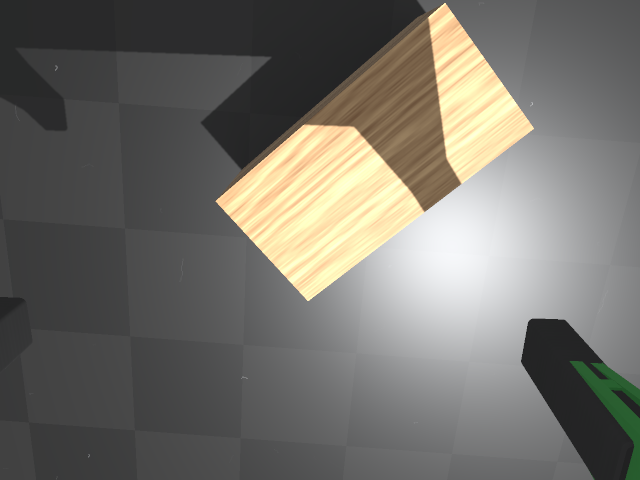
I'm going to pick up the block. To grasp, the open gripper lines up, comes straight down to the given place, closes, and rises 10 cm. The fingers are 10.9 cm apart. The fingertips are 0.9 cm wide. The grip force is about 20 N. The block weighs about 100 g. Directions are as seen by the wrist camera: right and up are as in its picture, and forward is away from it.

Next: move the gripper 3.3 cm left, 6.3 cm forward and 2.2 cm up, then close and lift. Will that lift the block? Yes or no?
No

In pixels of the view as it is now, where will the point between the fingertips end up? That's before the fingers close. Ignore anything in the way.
[194, 234]

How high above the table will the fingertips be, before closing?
3.0 cm

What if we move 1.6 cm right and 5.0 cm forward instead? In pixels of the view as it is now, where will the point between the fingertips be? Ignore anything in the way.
[339, 303]

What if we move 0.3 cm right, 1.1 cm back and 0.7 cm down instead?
[284, 373]

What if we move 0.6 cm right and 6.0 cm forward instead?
[308, 300]

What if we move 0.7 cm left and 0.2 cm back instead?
[242, 332]

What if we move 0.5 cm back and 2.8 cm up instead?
[274, 203]

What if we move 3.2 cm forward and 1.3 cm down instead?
[285, 357]
